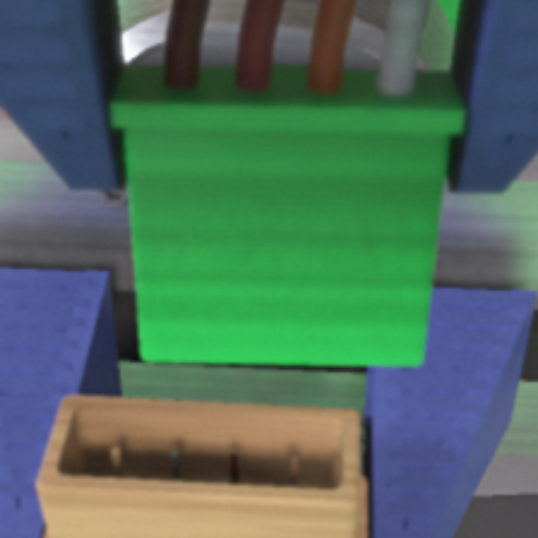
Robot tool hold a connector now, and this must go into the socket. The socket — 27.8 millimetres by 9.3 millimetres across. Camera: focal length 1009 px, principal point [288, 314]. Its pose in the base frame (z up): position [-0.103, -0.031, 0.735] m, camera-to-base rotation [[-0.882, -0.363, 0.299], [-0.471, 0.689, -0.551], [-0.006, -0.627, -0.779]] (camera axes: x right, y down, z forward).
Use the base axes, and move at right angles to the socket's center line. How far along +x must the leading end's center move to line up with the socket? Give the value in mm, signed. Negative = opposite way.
3.8
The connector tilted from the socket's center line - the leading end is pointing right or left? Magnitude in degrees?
Left, 1°
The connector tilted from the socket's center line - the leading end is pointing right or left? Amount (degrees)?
Left, 1°
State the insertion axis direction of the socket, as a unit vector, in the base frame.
[-0.06, 0.14, -0.99]
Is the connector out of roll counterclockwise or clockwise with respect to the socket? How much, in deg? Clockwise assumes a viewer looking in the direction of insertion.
Counterclockwise, 3°
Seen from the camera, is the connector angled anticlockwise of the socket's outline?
Yes
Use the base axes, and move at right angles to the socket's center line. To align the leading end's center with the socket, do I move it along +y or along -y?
+y
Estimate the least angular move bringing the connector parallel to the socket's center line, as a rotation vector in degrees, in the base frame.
[-8, -3, 0]
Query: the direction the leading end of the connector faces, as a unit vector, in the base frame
[-0.12, 0.27, -0.95]
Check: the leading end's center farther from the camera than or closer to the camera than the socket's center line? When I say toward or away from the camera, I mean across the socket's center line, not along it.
Farther
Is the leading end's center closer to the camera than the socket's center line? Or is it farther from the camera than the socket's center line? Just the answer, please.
Farther
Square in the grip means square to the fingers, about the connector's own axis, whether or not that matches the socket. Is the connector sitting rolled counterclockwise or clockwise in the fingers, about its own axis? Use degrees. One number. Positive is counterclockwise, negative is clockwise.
0
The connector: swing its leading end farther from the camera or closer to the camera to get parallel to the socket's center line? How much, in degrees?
Farther, 8°
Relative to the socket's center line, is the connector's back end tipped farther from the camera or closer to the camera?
Farther
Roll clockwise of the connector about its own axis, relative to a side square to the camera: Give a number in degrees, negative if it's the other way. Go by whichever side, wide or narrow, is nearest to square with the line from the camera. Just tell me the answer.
0
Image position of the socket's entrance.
[203, 445]
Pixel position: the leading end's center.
[282, 340]
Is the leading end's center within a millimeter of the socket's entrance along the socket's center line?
No
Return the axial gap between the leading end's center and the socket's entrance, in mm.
8.3 mm
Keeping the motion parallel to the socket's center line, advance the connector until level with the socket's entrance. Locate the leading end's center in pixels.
[282, 397]
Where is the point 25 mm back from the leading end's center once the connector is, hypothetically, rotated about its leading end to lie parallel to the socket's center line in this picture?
[284, 119]
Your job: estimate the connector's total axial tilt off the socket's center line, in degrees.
8°
